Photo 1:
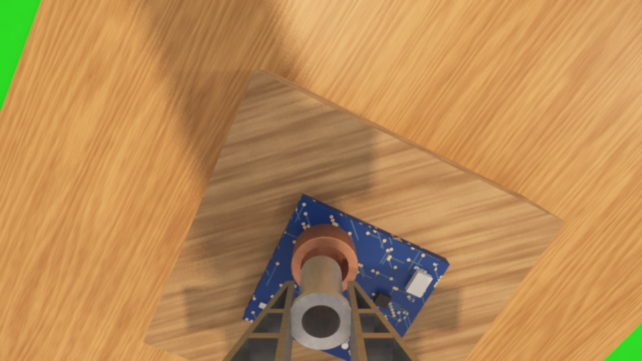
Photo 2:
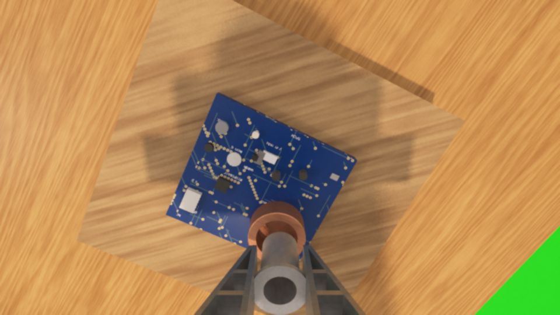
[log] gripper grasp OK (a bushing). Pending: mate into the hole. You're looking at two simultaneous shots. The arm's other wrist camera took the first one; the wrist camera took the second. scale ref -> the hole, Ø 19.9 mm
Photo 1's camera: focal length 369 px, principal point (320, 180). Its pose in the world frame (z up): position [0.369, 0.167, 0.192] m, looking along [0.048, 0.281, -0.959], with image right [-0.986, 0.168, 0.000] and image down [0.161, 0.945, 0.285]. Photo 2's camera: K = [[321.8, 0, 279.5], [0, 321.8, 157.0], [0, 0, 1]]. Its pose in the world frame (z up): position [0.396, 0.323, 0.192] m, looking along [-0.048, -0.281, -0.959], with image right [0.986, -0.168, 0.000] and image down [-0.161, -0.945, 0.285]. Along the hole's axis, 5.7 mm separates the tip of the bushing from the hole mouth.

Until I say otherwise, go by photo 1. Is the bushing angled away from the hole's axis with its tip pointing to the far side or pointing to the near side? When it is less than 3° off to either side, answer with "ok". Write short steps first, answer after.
Tip at (321, 273)
20 mm back along its center line: (321, 304)
If it were straight, that would be at (321, 304)
The difference has a component of 0.0 px to the far side
At about 2.5 px/mm, that's 0.0 / 2.5 = 0.0 mm
Its tail end leans asin(0.0 / 20) = 0° that way
So: ok
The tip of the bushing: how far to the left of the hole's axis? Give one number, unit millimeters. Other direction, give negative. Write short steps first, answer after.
Tip at (321, 273), hole at (324, 267)
Gap along the axis ≈ 5.7 mm
Pushed straight in, it lands at (321, 266)
Its miss has a component of 3.7 px left
Scale that way ≈ 2.43 px/mm
Offset = 3.7 / 2.43 = 1.5 mm
So: 1.5
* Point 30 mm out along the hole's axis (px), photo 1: (325, 313)
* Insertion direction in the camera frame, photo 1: [0.00, -0.28, 0.96]
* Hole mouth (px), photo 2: (276, 239)
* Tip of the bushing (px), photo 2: (279, 247)
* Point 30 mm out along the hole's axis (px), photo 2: (276, 280)
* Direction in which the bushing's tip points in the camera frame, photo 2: [0.00, -0.28, 0.96]
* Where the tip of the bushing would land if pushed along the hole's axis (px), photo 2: (279, 240)
